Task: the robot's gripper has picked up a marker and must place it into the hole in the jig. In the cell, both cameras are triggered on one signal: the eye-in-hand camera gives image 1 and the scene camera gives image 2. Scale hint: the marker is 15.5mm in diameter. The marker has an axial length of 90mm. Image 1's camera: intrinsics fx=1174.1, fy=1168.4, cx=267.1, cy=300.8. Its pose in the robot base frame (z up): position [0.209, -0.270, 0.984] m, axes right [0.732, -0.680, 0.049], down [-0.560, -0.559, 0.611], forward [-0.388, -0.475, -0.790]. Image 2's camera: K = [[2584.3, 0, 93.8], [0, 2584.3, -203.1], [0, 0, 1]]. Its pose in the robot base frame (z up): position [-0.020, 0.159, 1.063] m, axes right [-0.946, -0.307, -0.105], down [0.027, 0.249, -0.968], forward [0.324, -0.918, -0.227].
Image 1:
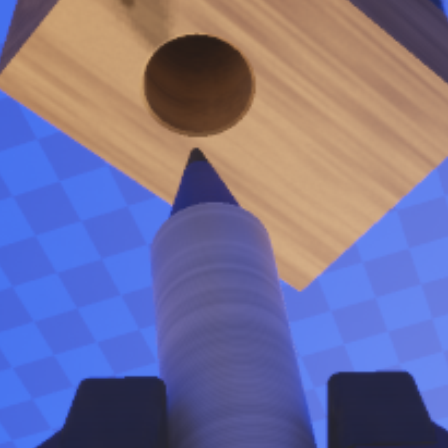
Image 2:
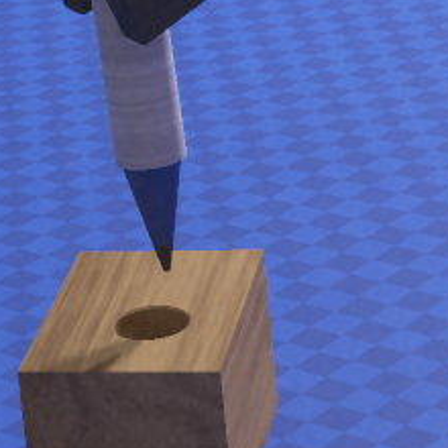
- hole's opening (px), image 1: (197, 86)
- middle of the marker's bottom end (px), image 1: (195, 152)
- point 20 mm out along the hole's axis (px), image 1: (197, 155)
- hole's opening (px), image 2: (151, 322)
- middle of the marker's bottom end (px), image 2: (167, 270)
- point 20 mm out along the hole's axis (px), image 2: (141, 236)
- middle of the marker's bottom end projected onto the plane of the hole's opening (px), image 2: (171, 316)
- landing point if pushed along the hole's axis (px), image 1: (195, 116)
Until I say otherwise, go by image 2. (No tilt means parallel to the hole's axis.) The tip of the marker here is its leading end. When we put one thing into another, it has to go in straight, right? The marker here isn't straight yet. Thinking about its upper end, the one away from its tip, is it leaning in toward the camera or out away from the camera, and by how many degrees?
Out away from the camera, 4 degrees.
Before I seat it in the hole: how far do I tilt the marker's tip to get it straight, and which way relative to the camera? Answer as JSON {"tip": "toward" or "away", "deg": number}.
{"tip": "away", "deg": 4}
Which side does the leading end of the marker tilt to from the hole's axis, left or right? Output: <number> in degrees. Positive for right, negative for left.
2
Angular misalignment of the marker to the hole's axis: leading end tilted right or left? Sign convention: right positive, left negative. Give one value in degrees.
2
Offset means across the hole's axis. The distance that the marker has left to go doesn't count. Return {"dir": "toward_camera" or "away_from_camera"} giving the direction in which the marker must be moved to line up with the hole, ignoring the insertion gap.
{"dir": "toward_camera"}
